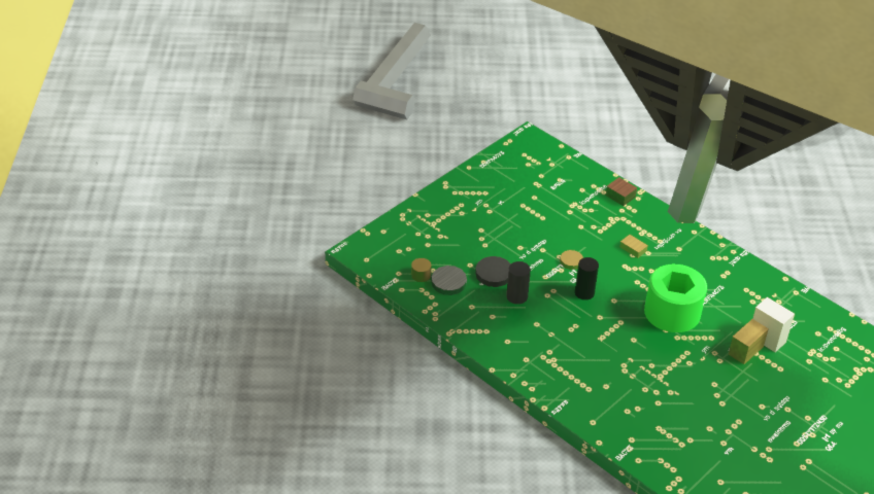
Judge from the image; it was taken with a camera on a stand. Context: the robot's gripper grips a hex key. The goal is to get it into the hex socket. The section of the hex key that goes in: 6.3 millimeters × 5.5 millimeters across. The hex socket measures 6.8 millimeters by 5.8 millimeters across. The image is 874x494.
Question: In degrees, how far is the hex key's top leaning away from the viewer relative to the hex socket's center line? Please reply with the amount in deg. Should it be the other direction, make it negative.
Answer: -7
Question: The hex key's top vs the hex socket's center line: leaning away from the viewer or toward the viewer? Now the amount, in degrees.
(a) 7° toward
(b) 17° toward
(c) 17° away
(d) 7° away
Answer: a
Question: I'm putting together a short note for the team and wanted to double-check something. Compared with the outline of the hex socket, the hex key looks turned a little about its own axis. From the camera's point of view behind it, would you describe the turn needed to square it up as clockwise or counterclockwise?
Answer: Clockwise
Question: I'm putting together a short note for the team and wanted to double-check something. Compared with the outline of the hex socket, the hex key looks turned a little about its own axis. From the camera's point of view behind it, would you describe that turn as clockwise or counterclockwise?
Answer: Counterclockwise
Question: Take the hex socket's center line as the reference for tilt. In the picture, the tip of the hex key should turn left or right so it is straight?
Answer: right
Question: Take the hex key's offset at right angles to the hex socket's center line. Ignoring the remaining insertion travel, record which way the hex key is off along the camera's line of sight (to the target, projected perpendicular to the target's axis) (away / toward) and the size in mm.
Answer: Toward, 2.2 mm
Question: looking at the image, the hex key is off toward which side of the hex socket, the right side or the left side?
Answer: the left side
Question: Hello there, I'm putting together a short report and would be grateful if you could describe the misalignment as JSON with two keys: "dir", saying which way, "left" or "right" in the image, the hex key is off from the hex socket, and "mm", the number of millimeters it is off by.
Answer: {"dir": "left", "mm": 1.7}
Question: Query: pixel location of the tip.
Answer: [683, 213]
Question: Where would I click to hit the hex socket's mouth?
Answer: [678, 282]
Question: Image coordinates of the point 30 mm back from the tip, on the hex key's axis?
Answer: [721, 100]
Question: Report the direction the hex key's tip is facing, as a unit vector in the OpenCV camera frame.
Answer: [-0.07, 0.63, 0.77]
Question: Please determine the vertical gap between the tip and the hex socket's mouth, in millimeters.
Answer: 20.1 mm
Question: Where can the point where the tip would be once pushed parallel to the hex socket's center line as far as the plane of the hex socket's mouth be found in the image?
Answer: [668, 288]
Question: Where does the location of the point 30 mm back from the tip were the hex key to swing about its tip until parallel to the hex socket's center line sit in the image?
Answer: [709, 84]
